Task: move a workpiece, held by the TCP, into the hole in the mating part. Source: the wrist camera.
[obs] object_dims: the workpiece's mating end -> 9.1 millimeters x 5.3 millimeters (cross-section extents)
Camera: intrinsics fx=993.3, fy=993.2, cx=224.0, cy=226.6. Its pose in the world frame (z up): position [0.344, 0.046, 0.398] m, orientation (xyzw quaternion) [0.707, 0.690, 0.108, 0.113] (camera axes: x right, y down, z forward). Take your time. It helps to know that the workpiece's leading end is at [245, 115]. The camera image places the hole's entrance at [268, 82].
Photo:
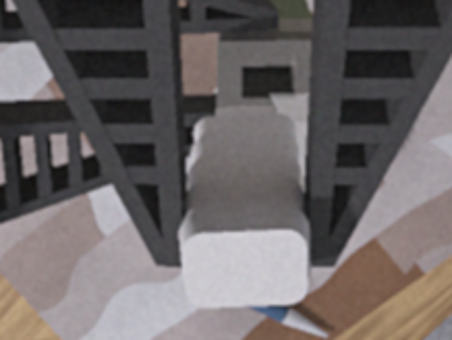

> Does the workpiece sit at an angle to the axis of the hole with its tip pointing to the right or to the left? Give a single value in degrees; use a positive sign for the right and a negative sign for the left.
1.3

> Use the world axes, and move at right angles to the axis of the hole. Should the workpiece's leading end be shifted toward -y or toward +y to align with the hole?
+y

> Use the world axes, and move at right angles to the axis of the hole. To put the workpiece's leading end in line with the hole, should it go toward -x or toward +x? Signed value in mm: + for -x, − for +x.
-2

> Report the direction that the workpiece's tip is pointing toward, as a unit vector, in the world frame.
[-0.12, 0.02, -0.99]

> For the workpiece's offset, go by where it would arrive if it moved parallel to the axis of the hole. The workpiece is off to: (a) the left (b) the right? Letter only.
a

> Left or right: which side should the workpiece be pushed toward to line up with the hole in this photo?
right

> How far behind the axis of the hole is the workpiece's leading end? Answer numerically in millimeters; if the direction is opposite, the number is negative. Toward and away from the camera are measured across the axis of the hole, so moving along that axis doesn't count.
-2

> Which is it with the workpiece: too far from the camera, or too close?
Too close to the camera, 2 mm.

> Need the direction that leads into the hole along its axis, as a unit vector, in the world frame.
[-0.13, 0.00, -0.99]

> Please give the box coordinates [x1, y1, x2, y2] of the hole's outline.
[241, 65, 296, 98]

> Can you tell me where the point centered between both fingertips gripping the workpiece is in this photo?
[245, 237]

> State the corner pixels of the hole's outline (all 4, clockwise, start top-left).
[241, 65], [296, 65], [295, 98], [241, 98]

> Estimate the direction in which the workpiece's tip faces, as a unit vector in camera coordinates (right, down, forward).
[0.02, -0.42, 0.91]

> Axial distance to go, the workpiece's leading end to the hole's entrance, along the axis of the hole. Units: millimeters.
22 mm

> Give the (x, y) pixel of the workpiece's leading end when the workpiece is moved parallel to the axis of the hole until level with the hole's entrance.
[242, 74]

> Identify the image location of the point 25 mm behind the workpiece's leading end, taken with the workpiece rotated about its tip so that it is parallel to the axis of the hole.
[250, 174]
